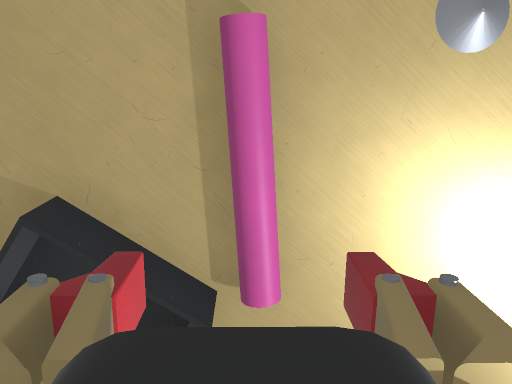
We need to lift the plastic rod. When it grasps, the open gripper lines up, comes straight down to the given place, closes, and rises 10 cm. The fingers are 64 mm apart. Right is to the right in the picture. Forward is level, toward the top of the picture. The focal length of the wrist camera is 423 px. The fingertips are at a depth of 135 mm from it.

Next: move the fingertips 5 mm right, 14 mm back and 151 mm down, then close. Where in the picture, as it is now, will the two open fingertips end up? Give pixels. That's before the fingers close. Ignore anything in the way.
(206, 200) and (301, 200)

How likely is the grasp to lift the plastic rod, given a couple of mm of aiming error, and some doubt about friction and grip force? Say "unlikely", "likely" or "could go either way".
unlikely

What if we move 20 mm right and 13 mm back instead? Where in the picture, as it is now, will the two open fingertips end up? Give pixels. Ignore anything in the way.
(209, 316) and (404, 315)

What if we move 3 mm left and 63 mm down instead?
(170, 220) and (308, 220)

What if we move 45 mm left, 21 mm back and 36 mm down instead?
(59, 290) and (215, 290)

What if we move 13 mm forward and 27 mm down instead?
(159, 215) and (330, 216)
